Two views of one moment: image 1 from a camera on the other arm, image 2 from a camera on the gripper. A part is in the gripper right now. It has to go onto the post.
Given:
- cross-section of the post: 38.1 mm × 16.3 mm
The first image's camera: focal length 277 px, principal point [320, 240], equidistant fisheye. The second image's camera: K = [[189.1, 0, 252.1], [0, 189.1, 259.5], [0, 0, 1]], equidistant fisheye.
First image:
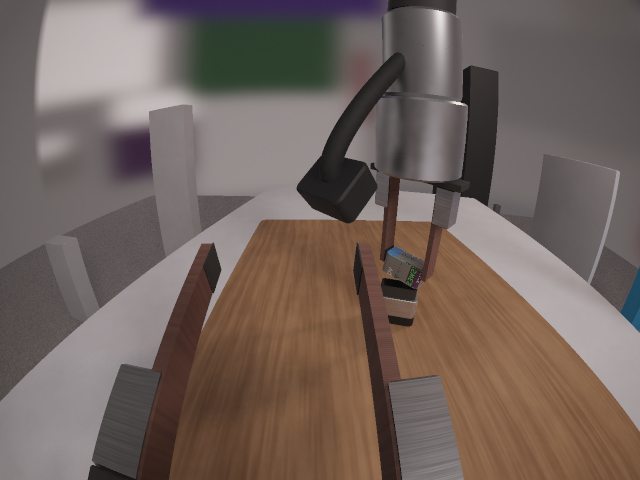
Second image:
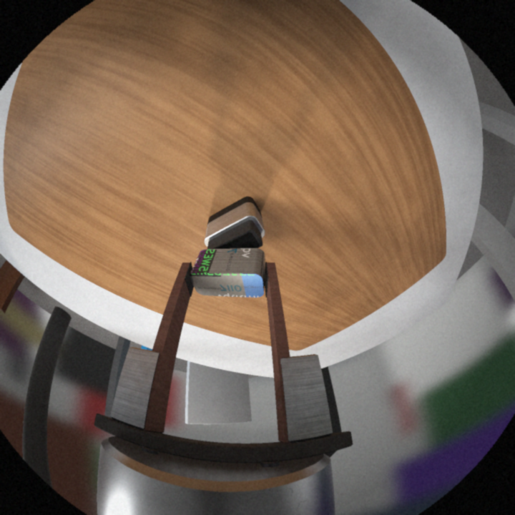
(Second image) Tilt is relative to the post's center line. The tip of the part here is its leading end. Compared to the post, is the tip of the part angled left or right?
Right.
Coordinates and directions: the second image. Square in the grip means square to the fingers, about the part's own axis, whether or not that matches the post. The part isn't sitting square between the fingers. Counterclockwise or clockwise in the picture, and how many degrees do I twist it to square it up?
Clockwise, 7°
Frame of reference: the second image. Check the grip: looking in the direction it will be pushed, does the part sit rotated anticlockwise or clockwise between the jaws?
It sits rotated anticlockwise between the jaws.
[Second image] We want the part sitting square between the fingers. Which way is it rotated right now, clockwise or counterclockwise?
Right now it's rotated counterclockwise, by 7°.
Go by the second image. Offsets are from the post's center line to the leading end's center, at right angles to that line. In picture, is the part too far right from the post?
No
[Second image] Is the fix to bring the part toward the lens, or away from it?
Toward the lens, 1.8 mm.
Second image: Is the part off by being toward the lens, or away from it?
Away from the lens, 1.8 mm.
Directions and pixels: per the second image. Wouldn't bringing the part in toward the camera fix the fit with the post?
Yes
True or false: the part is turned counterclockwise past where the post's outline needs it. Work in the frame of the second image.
False
